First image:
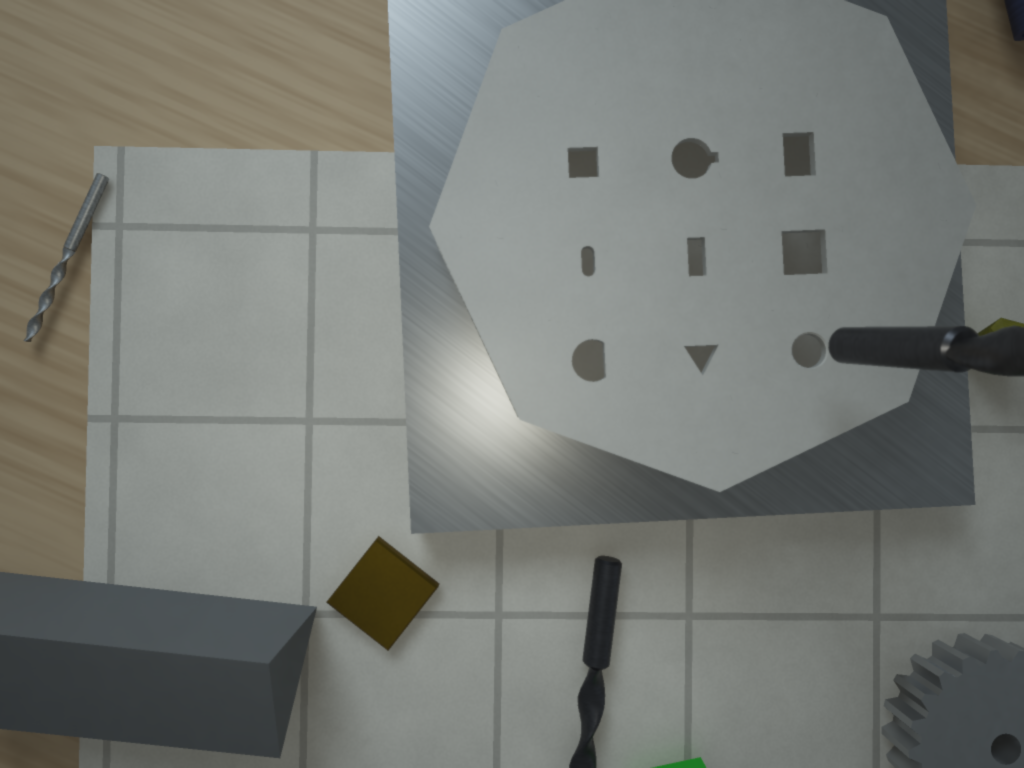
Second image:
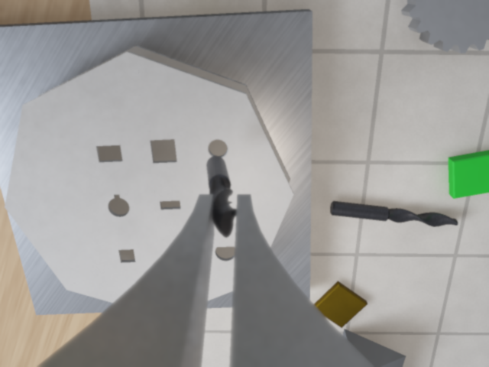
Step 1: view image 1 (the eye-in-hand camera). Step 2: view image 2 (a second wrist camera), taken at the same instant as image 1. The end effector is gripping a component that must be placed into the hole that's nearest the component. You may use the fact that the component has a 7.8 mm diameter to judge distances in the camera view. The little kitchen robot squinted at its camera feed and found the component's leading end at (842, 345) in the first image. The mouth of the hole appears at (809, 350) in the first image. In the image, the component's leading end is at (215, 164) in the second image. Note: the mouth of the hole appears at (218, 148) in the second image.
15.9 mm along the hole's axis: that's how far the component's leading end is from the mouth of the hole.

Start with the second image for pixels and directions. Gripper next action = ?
Tilt the component's back end 5° left and 8° to the far side, pivoting on its leading end. Move the component 0.0011 m to the near side. Then slide it straight in.
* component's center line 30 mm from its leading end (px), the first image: (965, 349)
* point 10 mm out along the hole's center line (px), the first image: (832, 347)
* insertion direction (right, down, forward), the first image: [-0.02, 0.02, 1.00]
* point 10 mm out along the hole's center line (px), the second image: (216, 157)
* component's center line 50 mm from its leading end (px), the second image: (223, 204)
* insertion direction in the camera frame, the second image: [0.00, -0.40, 0.92]
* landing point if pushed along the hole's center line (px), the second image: (217, 151)
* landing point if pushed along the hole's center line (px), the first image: (805, 350)
